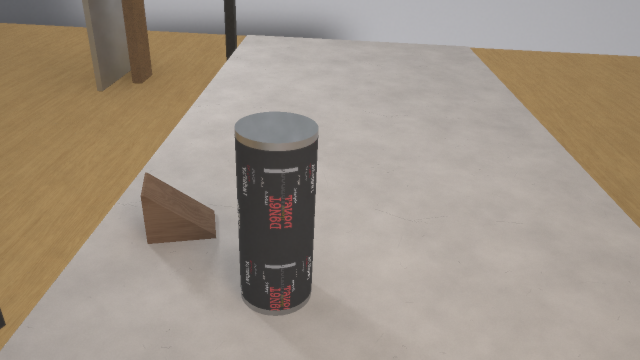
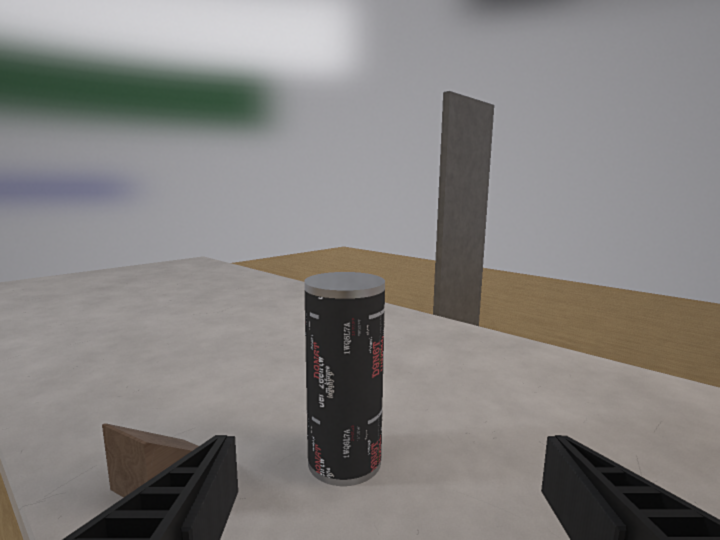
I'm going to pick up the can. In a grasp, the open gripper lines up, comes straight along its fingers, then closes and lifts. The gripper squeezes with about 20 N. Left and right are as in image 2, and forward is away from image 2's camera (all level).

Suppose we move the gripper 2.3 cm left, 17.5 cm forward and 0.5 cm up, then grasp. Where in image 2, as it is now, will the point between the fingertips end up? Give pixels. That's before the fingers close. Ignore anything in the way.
[338, 284]

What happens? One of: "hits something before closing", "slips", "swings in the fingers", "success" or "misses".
success

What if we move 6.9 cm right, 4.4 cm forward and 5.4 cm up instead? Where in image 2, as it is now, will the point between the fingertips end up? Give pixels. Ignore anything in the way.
[587, 240]

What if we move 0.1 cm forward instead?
[390, 460]

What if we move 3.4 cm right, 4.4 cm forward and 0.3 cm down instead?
[473, 393]

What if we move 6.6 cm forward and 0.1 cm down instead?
[379, 362]

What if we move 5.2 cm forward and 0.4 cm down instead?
[381, 384]
